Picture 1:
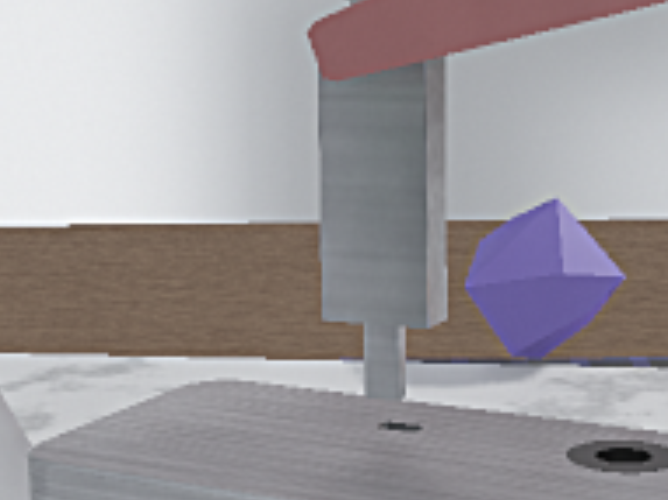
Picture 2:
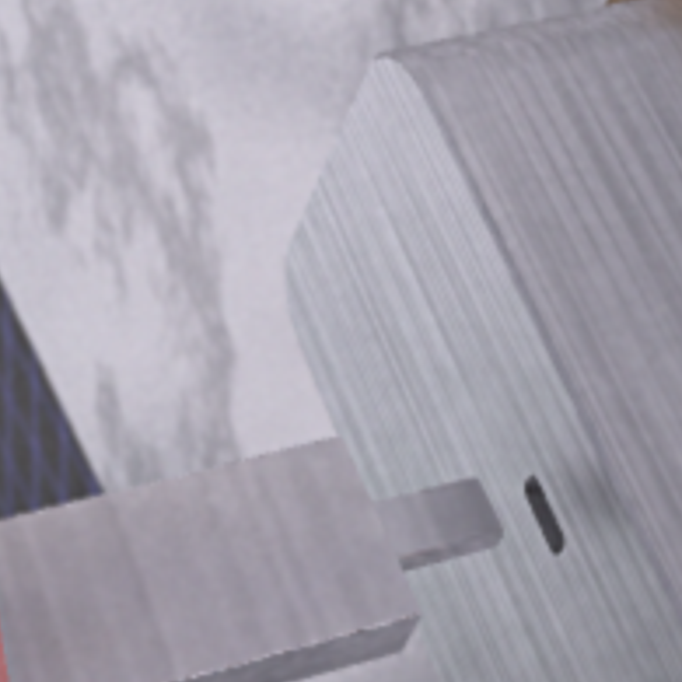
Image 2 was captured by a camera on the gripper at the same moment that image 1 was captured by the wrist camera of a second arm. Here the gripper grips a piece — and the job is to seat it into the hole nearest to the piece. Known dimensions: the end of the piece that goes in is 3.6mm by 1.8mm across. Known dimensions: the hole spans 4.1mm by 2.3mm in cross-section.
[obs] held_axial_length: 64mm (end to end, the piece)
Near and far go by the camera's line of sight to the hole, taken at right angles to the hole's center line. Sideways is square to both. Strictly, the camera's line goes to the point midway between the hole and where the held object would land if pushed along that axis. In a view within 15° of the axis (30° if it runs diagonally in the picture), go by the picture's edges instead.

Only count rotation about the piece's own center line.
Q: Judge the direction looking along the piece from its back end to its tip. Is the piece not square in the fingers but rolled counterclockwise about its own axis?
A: no
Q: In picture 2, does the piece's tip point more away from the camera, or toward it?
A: away
